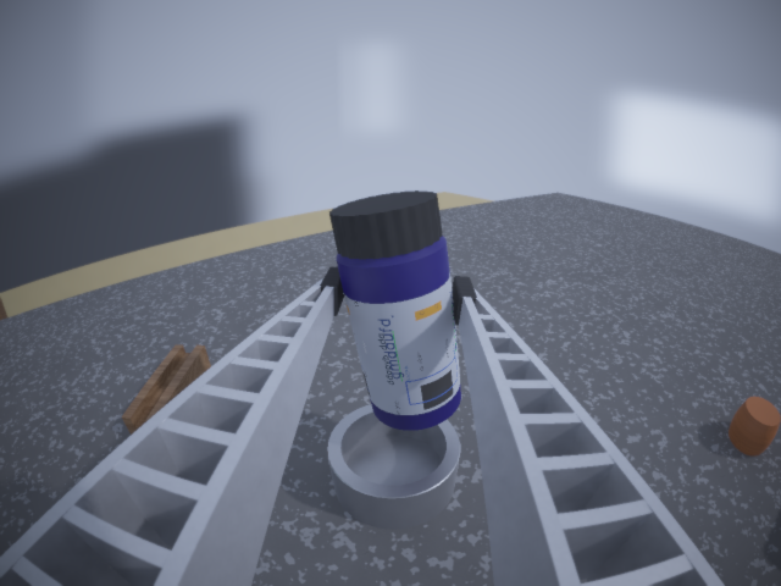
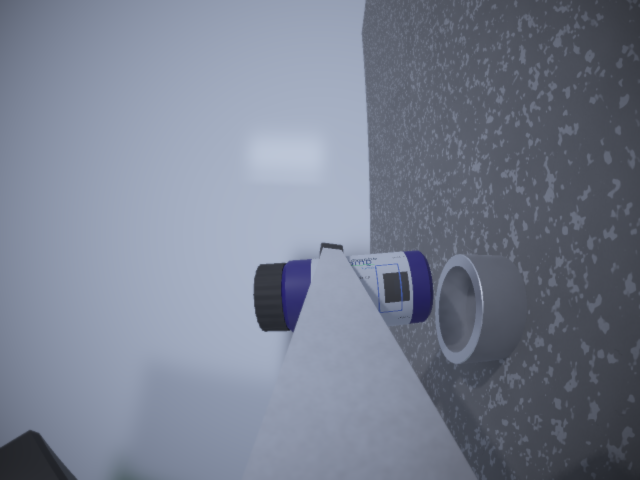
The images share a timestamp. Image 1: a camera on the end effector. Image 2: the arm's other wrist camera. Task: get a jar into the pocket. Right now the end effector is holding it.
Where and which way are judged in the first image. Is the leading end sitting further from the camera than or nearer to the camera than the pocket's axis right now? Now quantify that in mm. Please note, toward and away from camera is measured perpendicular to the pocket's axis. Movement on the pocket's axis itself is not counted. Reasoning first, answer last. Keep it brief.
The first image: leading end at (416, 402), pocket at (393, 443)
The second image: leading end at (423, 285), pocket at (454, 309)
Let g be the gap along the axis, d the offset away from the first image's camera, and s the offset to the right in the first image
s ≈ 9.0 mm
In the first image it looks 15.4 mm out along the axis: 0.67 g + 0.74 d - 0.03 s = 15.4
In the second image it looks 14.9 mm out along the axis: 0.9 g + 0.37 d - 0.23 s = 14.9
Solving: g = 16.2 mm, d = 6.5 mm
=> 6.5 mm further
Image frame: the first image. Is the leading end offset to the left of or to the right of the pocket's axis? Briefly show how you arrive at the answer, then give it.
Leading end at (416, 402), pocket at (393, 443)
Gap along the axis ≈ 16.1 mm
Pushed straight in, it lands at (416, 431)
Its miss has a component of 22.5 px to the right
Scale that way ≈ 2.51 px/mm
Offset = 22.5 / 2.51 = 9.0 mm
=> Right
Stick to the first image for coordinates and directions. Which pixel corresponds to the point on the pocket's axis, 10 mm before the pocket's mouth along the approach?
(393, 426)
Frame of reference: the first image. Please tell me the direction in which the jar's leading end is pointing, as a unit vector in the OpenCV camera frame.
[0.16, 0.91, 0.38]
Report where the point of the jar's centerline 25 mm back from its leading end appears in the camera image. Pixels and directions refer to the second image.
(371, 291)
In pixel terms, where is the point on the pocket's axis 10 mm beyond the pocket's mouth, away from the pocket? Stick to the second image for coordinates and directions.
(436, 309)
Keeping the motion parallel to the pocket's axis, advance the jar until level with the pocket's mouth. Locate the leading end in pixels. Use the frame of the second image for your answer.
(454, 286)
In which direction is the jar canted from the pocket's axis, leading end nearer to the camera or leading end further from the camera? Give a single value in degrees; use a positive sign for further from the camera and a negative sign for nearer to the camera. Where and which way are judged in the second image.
-4
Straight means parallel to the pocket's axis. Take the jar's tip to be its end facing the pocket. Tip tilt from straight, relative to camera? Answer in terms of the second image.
4° toward the camera.
